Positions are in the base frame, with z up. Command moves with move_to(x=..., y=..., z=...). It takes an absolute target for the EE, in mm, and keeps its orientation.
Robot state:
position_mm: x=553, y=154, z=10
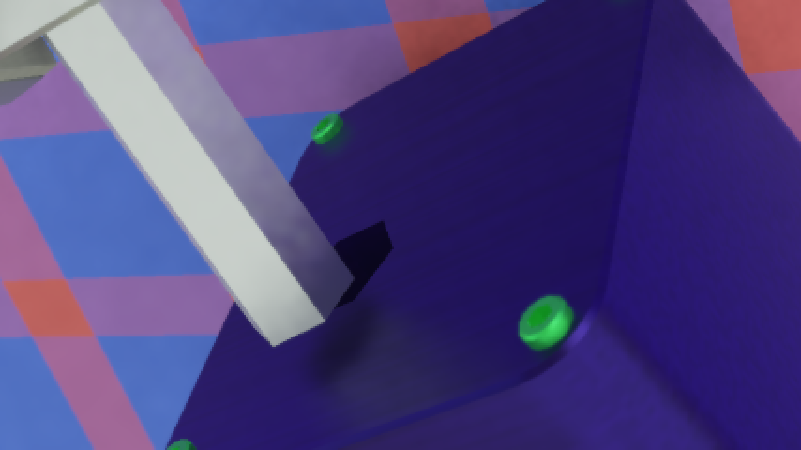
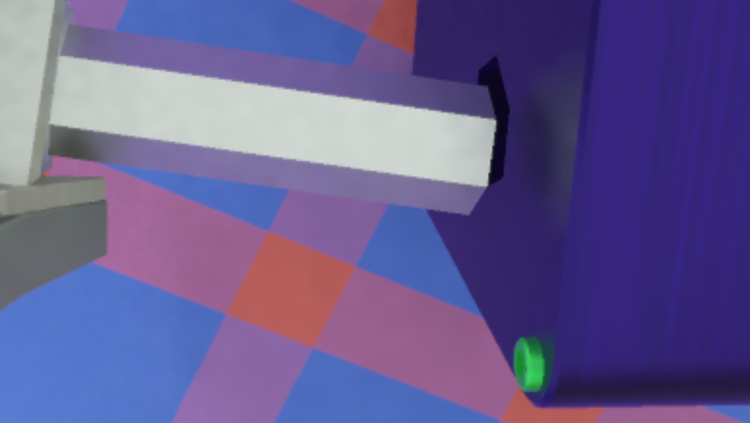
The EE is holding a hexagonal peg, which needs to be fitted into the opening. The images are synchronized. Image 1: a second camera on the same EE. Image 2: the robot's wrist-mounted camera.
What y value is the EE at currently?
154
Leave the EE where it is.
move_to(x=553, y=154, z=10)
